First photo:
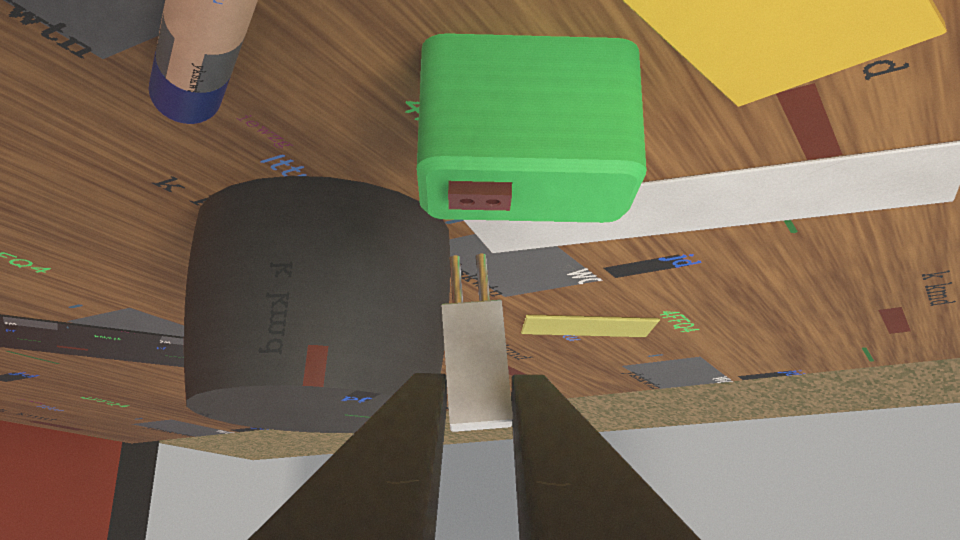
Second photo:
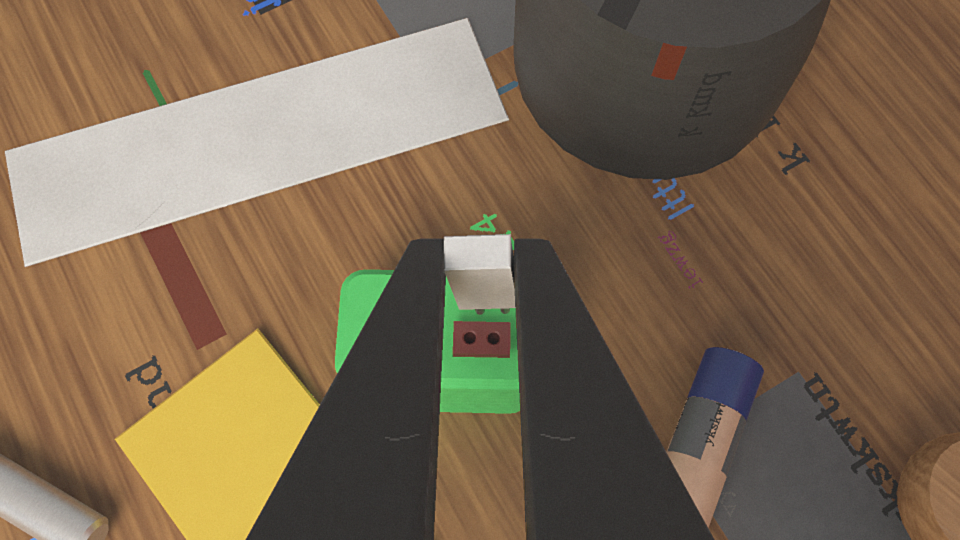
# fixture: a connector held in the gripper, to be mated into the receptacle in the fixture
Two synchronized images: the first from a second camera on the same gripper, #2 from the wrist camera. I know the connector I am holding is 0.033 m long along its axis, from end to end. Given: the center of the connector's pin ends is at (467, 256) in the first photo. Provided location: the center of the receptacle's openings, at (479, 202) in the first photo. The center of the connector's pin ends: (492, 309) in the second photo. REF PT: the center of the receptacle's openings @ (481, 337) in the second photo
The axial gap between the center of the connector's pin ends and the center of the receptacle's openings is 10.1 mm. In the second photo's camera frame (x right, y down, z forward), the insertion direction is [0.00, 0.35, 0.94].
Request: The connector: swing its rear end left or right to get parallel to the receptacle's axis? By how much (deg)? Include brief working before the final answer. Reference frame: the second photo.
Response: Tip at (492, 309)
30 mm back along its center line: (478, 257)
If it were straight, that would be at (495, 256)
The difference has a component of 16.4 px left
At about 5.88 px/mm, that's 16.4 / 5.88 = 2.8 mm
Its rear end leans asin(2.8 / 30) = 5° that way, so its tip points right
Answer: right, 5 deg

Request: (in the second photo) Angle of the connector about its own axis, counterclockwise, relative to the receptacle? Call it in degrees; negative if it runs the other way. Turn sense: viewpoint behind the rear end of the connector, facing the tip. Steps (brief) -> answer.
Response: Across its tip, its midline runs from (475, 310) to (509, 309)
Matched to the receptacle, that would run from (475, 309) to (509, 309)
So it's rolled about 1° counterclockwise
Answer: 1

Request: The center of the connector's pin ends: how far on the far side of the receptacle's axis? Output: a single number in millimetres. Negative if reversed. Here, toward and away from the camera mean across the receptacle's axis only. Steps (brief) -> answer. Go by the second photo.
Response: The second photo: tip at (492, 309), receptacle at (481, 337)
The first photo: tip at (467, 256), receptacle at (479, 202)
Let g be the gap along the axis, d the offset away from the second photo's camera, and s the offset to the right in the second photo
s ≈ 2.1 mm
In the second photo it looks 5.7 mm out along the axis: 0.27 g + 0.96 d - 0.02 s = 5.7
In the first photo it looks 10.4 mm out along the axis: 0.91 g + 0.42 d - 0.01 s = 10.4
Solving: g = 10.0 mm, d = 3.2 mm
Answer: 3.2

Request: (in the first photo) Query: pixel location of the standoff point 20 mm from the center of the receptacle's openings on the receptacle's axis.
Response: (478, 300)

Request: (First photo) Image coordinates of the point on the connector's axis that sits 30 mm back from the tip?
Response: (480, 410)

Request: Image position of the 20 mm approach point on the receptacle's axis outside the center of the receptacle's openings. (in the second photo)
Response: (481, 309)

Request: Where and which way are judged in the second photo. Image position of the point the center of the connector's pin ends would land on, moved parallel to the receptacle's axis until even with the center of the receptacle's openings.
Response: (492, 323)

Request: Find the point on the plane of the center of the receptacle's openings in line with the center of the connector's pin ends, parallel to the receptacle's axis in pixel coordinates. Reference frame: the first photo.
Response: (468, 208)

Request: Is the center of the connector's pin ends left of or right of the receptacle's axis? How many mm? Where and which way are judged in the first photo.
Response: left, 2.2 mm

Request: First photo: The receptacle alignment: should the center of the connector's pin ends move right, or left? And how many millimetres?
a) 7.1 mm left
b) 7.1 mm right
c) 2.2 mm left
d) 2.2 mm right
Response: d

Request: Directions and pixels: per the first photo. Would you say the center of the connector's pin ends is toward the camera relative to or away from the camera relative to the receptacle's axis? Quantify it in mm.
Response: away, 3.1 mm

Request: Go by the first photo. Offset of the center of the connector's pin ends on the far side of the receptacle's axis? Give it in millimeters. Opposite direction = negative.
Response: 3.1
